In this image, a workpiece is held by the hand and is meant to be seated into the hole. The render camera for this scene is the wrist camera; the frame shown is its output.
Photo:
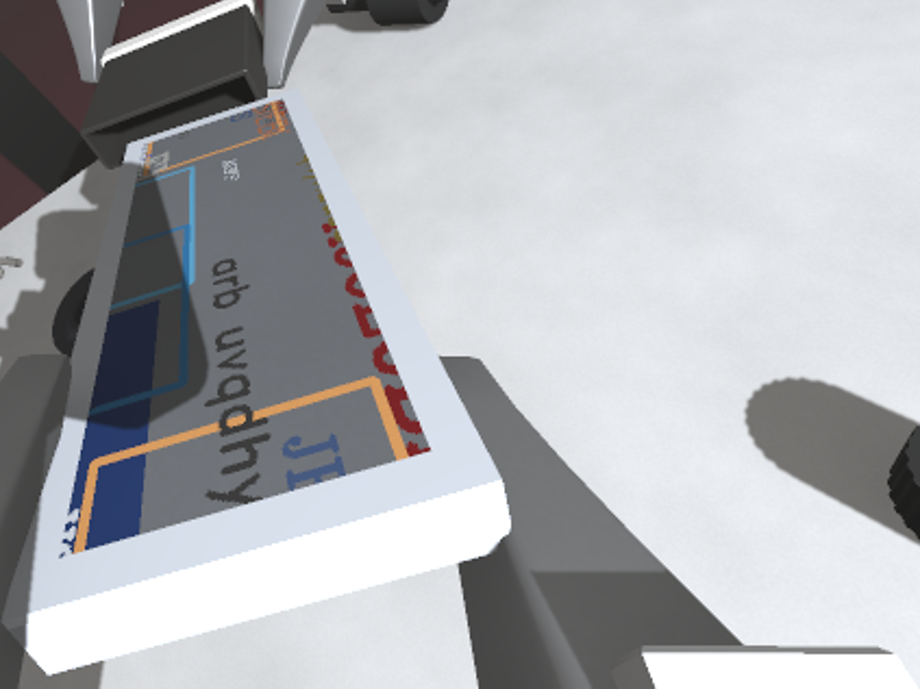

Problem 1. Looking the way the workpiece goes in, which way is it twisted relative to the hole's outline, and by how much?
Clockwise, 6°
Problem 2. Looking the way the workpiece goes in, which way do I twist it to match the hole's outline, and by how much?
Counterclockwise, 6°
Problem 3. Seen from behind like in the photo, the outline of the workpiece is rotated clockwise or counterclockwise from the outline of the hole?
clockwise
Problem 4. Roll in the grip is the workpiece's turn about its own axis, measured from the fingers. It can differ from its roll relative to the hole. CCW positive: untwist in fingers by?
-18°
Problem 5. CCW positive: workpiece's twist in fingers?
+18°
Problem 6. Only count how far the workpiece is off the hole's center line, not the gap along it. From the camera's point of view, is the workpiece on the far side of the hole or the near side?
The near side
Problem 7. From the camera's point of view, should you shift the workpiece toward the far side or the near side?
The far side
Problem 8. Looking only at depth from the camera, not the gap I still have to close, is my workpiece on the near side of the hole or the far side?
It's on the near side.
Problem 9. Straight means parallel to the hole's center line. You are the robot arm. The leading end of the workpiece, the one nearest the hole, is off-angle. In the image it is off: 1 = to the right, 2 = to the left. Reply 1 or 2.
2
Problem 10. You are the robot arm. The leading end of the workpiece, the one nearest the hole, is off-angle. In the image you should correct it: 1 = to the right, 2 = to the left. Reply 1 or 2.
1
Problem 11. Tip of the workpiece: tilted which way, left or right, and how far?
2° to the left
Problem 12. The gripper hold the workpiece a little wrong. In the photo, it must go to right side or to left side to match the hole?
Left side
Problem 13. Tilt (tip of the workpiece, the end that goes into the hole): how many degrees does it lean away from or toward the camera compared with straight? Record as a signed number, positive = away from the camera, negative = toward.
16°
